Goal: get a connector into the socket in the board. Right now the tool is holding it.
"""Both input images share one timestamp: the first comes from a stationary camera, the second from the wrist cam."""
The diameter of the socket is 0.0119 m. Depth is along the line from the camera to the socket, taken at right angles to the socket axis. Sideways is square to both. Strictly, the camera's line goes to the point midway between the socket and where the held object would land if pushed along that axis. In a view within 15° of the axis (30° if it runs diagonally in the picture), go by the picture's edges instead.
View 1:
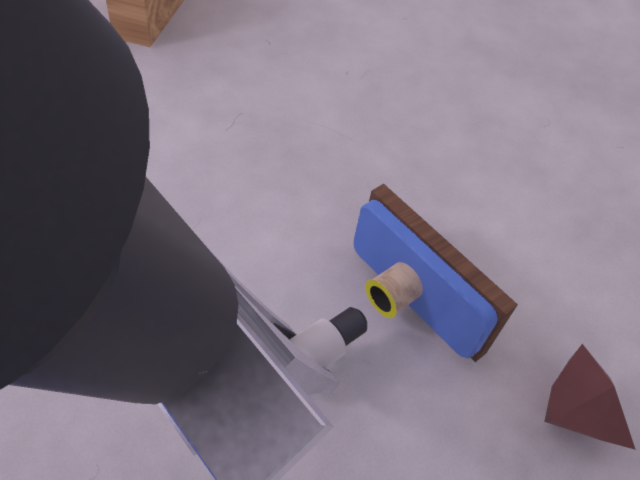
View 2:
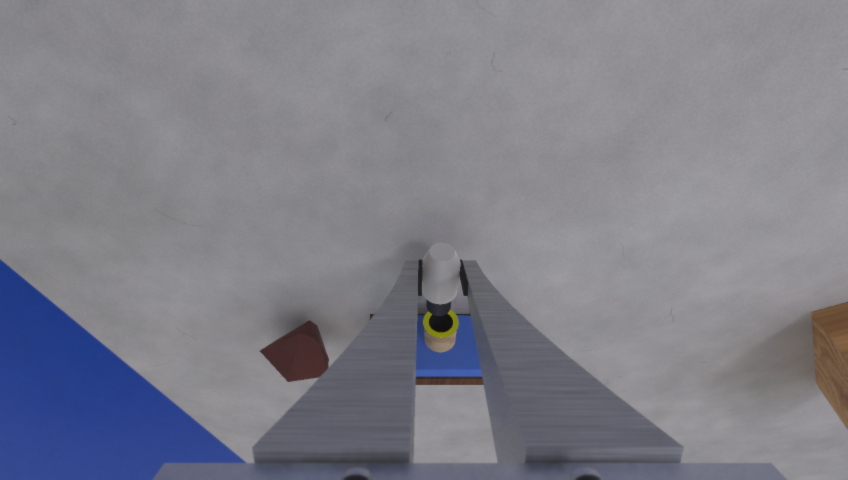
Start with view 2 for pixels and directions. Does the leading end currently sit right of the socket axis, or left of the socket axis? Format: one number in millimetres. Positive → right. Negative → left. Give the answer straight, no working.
-1.5
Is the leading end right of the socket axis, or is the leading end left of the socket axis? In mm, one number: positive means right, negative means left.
-1.5
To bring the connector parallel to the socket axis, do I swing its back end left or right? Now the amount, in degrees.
left, 1 degree
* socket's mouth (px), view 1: (380, 298)
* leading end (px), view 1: (360, 317)
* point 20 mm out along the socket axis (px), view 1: (341, 326)
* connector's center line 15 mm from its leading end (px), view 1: (330, 338)
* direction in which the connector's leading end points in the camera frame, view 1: [0.78, -0.46, 0.43]
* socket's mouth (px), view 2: (440, 322)
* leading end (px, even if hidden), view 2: (438, 307)
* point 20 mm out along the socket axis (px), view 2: (442, 297)
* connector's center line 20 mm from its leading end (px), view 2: (440, 281)
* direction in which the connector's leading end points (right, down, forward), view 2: [-0.01, 0.69, 0.72]
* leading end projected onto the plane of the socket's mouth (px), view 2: (437, 321)
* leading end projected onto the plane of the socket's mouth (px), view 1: (383, 301)
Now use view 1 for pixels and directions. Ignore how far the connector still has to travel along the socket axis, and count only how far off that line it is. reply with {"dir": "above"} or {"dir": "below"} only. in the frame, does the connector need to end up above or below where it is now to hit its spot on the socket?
{"dir": "above"}
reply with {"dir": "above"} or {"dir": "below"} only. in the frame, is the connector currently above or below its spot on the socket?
{"dir": "below"}
